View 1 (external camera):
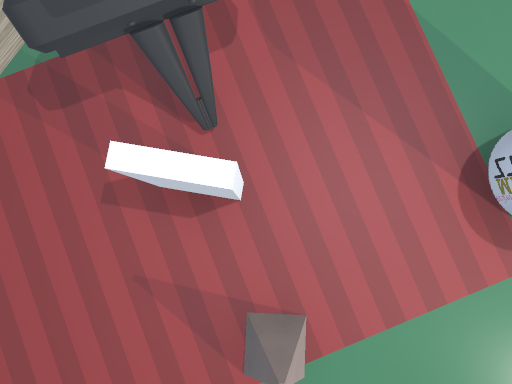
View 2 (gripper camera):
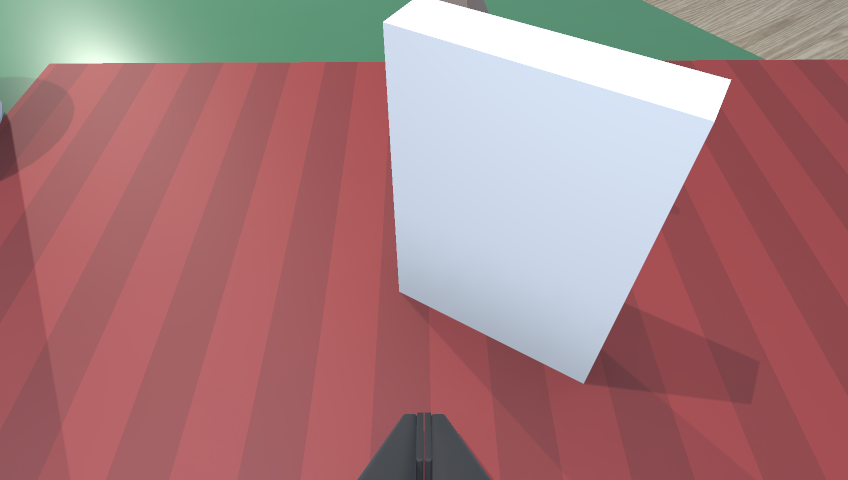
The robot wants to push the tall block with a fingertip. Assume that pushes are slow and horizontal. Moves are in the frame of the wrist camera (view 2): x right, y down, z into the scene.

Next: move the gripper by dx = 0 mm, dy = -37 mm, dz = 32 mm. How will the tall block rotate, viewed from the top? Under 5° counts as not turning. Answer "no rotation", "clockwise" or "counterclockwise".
clockwise

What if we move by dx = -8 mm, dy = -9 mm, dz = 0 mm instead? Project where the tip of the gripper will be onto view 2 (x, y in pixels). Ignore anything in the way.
(391, 385)

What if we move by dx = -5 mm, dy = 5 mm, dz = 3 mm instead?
(403, 436)

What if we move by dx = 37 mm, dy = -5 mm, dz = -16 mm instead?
(596, 422)

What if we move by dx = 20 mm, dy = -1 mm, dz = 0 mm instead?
(504, 416)
